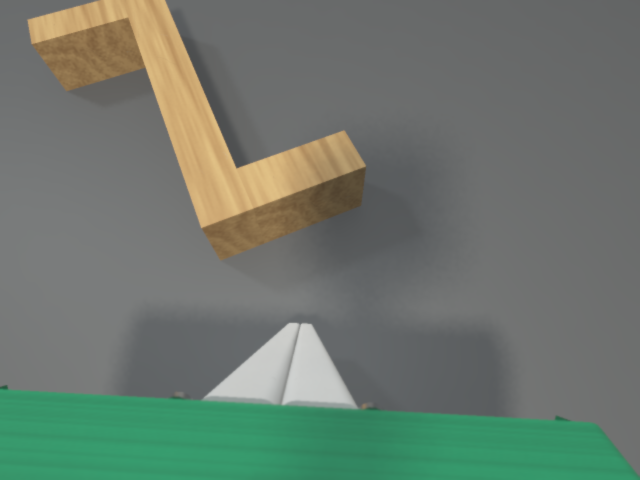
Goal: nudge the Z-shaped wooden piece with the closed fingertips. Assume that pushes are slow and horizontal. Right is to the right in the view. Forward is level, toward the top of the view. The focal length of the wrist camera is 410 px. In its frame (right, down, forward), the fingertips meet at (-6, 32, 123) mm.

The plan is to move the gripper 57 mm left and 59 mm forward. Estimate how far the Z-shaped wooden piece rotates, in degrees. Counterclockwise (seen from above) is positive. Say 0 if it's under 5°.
-16
